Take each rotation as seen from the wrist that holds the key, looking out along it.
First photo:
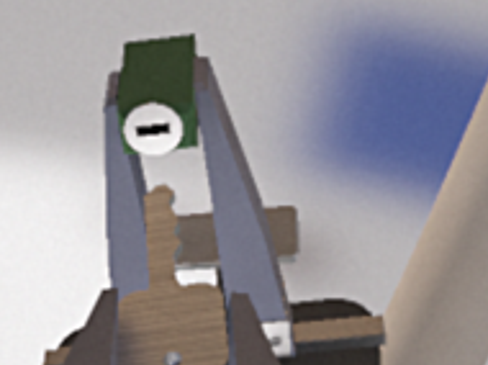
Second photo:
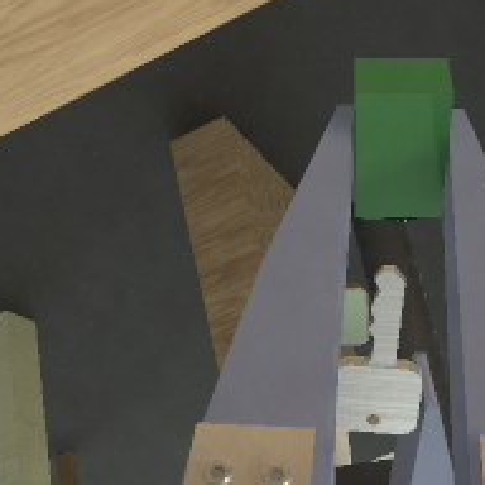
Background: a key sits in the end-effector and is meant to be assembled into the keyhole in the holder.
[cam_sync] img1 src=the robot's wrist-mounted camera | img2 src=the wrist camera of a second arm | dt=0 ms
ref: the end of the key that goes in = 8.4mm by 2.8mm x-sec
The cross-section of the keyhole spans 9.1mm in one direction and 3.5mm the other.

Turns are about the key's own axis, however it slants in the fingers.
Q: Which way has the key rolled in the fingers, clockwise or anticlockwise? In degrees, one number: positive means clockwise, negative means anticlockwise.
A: -12
